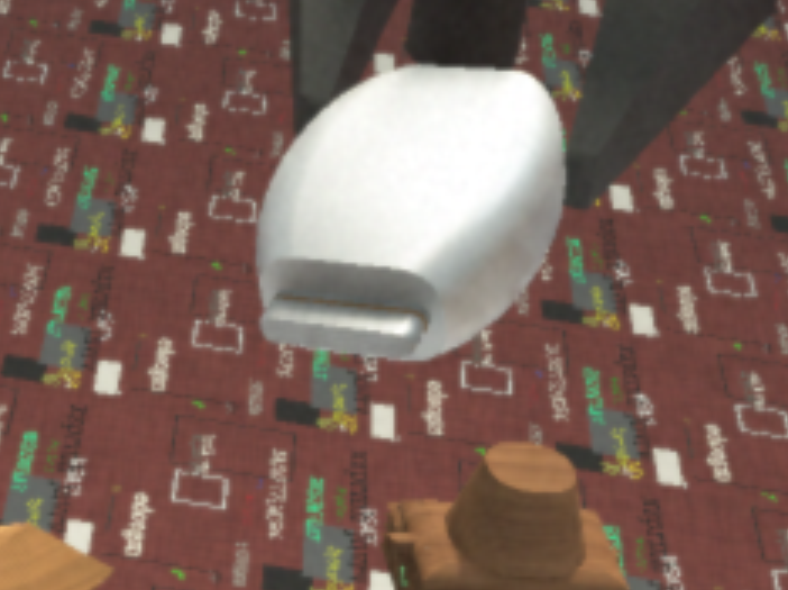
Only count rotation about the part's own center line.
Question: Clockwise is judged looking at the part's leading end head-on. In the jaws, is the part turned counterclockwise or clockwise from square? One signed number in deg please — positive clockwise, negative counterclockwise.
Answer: -14
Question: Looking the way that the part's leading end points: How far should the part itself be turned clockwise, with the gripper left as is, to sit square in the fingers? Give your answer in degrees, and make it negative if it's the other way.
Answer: -14
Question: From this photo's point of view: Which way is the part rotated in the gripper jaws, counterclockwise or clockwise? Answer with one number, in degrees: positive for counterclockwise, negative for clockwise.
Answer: 14
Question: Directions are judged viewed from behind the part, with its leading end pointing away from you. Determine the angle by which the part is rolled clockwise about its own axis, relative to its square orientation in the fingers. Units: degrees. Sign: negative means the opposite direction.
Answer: 14
